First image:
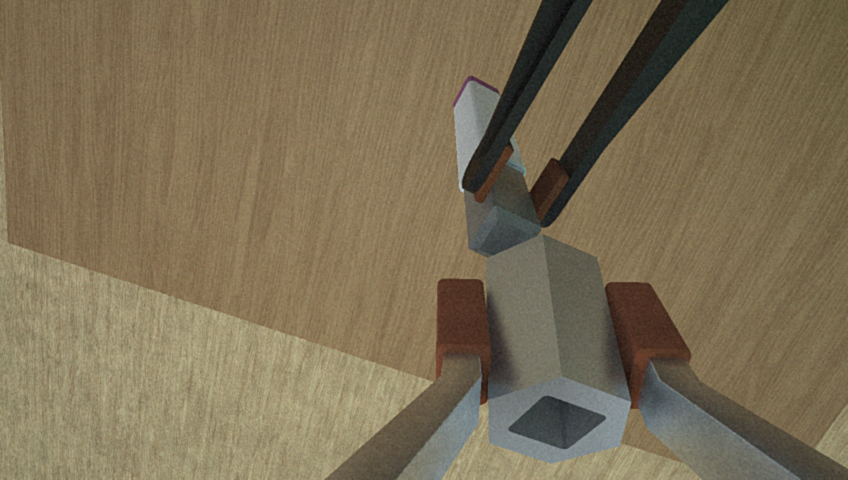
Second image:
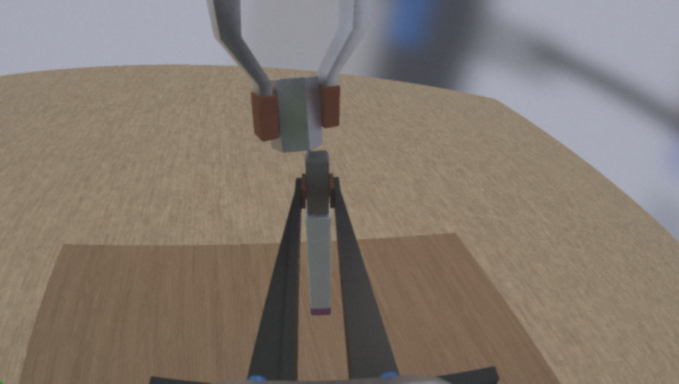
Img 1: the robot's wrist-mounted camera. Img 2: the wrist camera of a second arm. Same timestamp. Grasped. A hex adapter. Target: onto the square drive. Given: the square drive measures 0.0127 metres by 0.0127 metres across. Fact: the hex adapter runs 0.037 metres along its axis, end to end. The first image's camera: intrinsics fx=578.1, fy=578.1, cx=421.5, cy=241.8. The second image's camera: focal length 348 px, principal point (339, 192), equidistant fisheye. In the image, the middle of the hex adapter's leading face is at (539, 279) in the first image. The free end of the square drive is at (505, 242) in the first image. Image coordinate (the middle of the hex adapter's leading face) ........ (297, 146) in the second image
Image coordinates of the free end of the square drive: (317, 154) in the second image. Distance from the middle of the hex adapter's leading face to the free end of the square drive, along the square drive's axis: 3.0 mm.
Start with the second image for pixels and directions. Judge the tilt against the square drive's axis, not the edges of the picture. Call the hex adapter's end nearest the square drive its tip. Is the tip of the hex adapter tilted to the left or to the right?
The tip is tilted to the right.

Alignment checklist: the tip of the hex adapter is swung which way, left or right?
right

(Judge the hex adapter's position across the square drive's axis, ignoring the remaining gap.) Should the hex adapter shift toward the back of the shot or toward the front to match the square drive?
Toward the front

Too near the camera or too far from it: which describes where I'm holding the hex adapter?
Too far from it.

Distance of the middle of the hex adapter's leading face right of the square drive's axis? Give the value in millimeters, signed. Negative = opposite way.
-10.6

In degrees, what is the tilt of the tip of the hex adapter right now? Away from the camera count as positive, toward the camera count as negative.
-12°

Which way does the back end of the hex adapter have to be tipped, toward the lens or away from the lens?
Toward the lens

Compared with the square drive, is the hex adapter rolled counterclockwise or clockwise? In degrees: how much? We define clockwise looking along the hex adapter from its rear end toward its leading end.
1° counterclockwise

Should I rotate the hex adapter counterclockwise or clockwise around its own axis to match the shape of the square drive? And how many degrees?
1° clockwise
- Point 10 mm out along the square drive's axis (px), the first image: (509, 264)
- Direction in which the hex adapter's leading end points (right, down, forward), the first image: [0.07, -0.65, 0.76]
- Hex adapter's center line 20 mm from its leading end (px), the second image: (294, 110)
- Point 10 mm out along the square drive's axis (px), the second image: (316, 136)
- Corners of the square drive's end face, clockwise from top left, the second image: (307, 150), (326, 149), (327, 158), (307, 158)
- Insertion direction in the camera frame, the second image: [-0.02, 0.85, 0.53]
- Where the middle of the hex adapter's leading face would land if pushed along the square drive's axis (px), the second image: (297, 151)
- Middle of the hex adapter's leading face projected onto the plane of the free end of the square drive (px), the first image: (537, 273)

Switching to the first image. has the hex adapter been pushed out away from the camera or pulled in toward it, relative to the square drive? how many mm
pushed out away from the camera, 9.9 mm
